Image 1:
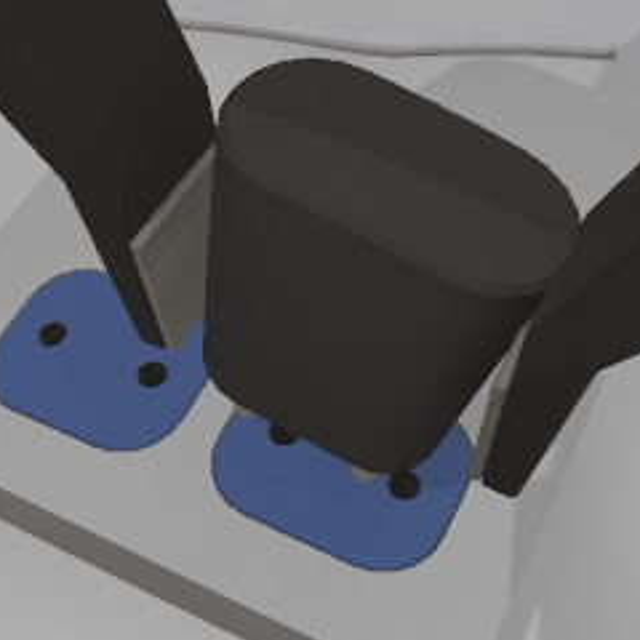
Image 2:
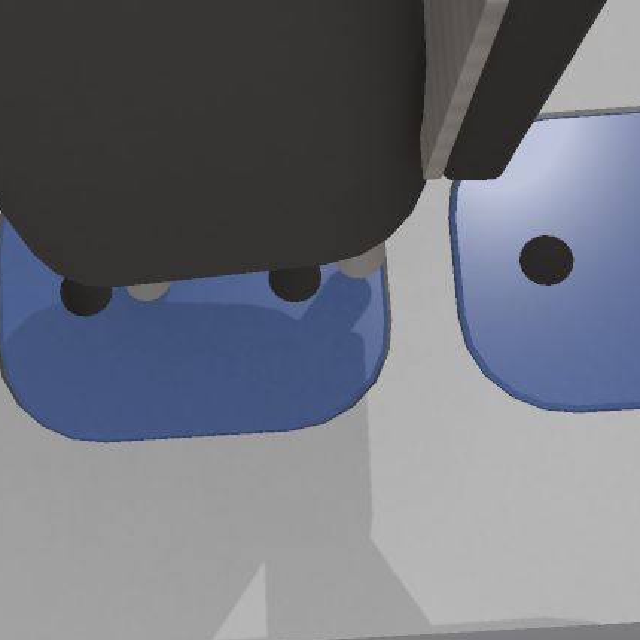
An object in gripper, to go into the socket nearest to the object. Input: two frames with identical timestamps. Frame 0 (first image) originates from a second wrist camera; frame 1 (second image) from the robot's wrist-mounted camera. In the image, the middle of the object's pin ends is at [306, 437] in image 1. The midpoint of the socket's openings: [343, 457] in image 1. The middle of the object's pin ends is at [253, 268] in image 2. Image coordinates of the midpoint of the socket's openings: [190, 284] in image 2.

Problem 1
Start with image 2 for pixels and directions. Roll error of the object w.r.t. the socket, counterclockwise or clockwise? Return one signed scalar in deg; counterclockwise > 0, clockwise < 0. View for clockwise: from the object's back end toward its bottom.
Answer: -1
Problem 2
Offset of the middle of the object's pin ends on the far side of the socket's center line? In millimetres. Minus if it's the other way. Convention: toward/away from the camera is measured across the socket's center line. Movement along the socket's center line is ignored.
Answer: 0.2
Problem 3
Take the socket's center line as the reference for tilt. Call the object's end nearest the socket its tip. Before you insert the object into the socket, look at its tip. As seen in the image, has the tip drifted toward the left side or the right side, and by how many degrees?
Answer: The right side, 8 degrees
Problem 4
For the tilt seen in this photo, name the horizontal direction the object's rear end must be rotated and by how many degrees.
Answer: Right, 8°
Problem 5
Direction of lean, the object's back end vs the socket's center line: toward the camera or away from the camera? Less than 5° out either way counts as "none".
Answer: none
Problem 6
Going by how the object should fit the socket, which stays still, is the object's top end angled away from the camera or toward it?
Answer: The top end is angled 2 degrees away from the camera.
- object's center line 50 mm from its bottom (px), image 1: [380, 226]
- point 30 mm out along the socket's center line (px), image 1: [357, 338]
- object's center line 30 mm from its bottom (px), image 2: [186, 89]
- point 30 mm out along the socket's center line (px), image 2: [167, 117]
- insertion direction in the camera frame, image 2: [0.05, 0.19, 0.98]
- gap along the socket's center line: 1.8 mm
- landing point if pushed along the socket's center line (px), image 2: [253, 276]
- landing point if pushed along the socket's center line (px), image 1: [306, 443]
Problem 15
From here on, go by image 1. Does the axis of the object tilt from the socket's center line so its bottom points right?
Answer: no
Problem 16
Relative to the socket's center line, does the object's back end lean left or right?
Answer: right
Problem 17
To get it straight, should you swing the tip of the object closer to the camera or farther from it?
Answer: closer
